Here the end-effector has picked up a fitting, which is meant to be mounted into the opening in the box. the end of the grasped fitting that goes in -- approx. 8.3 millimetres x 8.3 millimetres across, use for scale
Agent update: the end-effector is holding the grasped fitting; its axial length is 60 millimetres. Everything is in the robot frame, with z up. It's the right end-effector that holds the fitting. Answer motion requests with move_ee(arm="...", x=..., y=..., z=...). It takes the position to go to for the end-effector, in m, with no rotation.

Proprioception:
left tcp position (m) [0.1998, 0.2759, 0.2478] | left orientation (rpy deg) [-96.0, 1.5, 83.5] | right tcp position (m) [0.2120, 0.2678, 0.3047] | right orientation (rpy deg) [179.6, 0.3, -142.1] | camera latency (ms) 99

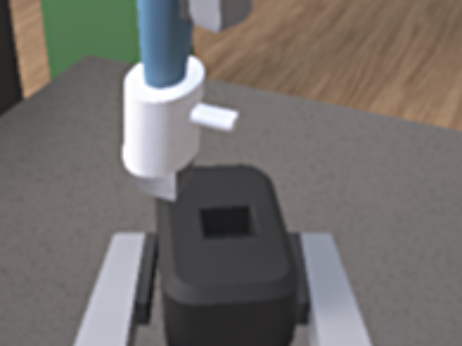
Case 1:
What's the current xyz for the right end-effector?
[0.2120, 0.2678, 0.3047]
